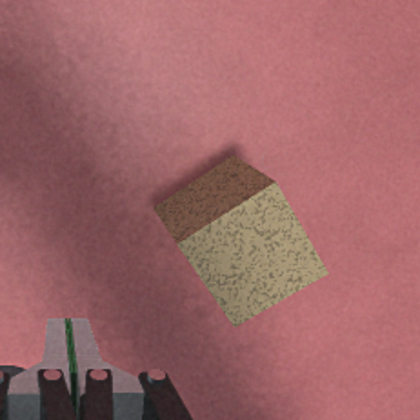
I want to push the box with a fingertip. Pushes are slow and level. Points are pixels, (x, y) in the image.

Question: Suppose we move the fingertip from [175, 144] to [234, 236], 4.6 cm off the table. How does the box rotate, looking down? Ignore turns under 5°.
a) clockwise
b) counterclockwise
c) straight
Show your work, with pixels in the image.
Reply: In the image, it goes mostly down.
The center of mass is at [233, 238]. Projected to the push's height, it's at [246, 251].
The push's line passes through the center of mass.
Pushing down, through the center of mass, slides it with almost no turn.
Answer: c
